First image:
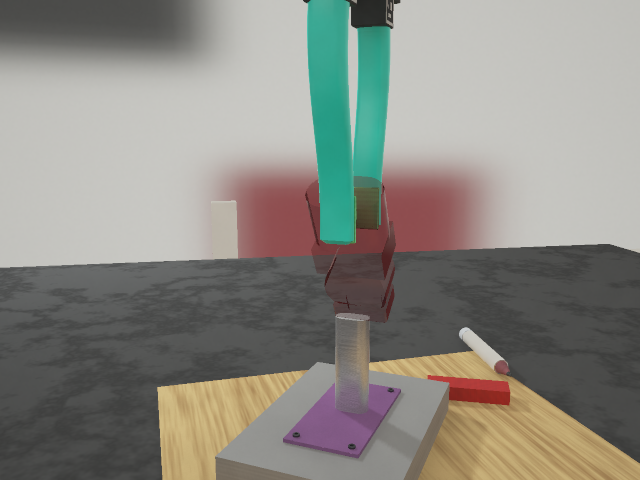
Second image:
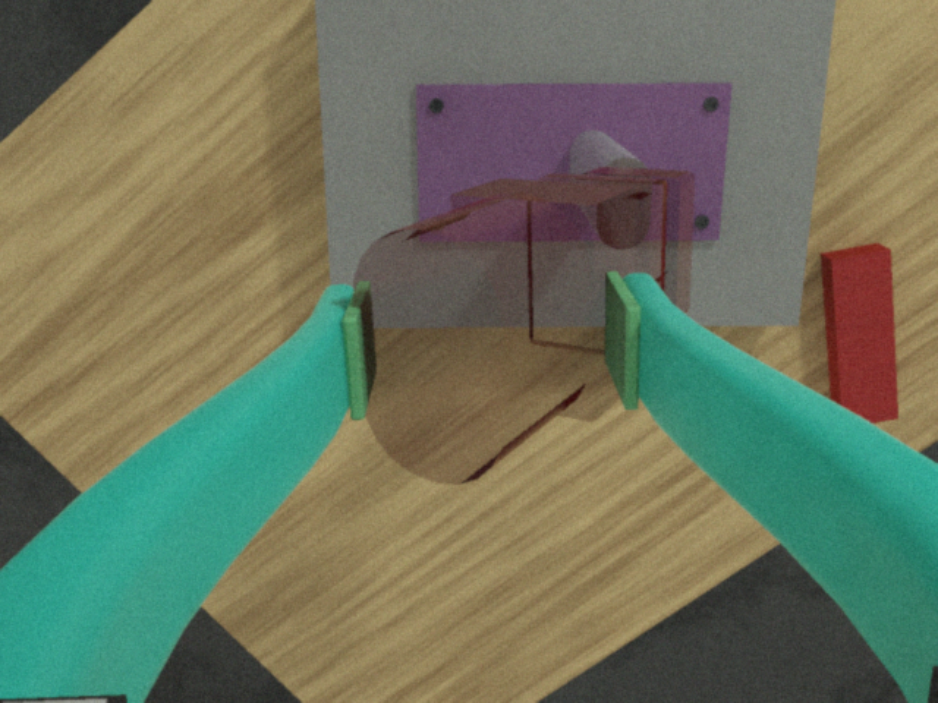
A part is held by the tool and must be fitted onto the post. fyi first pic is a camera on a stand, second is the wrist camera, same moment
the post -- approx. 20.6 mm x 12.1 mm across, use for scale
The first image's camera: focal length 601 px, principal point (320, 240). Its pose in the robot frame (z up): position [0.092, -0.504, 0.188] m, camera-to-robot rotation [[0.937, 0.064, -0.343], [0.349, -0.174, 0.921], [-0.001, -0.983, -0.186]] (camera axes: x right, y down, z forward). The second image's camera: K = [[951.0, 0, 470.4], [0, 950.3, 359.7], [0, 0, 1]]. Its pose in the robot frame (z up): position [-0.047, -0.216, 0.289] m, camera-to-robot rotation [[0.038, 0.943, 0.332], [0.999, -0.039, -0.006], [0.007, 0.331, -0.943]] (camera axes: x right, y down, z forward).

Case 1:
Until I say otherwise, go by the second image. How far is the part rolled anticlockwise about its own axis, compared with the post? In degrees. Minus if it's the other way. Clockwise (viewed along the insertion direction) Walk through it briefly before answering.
Across its leading end, its midline runs from (641, 307) to (644, 168)
Matched to the post, that would run from (639, 307) to (647, 168)
So it's rolled about 2° anticlockwise
=> 2
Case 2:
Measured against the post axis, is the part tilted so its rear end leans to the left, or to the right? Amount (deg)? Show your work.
Leading end at (643, 239)
50 mm back along its center line: (535, 300)
If it were straight, that would be at (696, 302)
The difference has a component of 153.9 px to the left
At about 5.81 px/mm, that's 153.9 / 5.81 = 26.5 mm
Its rear end leans asin(26.5 / 50) = 32° that way, so its leading end points to the right
=> Left, 32°
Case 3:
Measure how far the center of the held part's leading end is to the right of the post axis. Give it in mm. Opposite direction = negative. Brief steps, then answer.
Leading end at (643, 239), post at (624, 204)
Gap along the axis ≈ 6.6 mm
Pushed straight on, it lands at (638, 233)
Its miss has a component of 15.6 px to the right
Scale that way ≈ 4.48 px/mm
Offset = 15.6 / 4.48 = 3.5 mm
=> 3.5
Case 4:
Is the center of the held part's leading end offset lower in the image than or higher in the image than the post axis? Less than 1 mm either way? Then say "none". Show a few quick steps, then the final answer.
Leading end at (643, 239), post at (624, 204)
Gap along the axis ≈ 6.6 mm
Pushed straight on, it lands at (638, 233)
Its miss has a component of 29.3 px toward the bottom of the picture
Scale that way ≈ 4.46 px/mm
Offset = 29.3 / 4.46 = 6.6 mm
=> Lower
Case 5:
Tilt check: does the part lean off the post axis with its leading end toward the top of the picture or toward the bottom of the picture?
Up
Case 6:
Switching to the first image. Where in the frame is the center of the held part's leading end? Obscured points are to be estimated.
(365, 305)
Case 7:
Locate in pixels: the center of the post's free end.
(352, 316)
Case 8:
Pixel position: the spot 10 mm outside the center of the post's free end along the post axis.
(352, 300)
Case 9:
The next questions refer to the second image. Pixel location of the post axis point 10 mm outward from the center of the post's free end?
(631, 212)
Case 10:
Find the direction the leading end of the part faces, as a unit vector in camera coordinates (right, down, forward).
[0.52, -0.32, 0.79]
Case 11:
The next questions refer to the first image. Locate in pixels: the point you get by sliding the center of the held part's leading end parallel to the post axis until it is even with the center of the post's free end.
(365, 316)
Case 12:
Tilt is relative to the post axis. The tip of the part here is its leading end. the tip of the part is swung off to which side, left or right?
right
